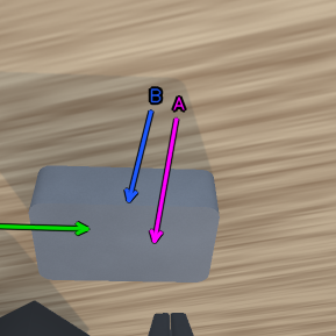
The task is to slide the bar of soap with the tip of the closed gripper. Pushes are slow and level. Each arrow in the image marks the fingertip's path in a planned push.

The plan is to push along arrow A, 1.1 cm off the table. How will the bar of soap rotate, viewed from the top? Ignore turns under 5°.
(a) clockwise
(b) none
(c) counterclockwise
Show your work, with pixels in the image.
The push goes from (176, 119) to (154, 240).
In the image, it goes mostly down.
The center of mass is at (125, 226).
The push's line passes right of the center of mass.
Pushing down, right of the center of mass, turns it clockwise.
Answer: a
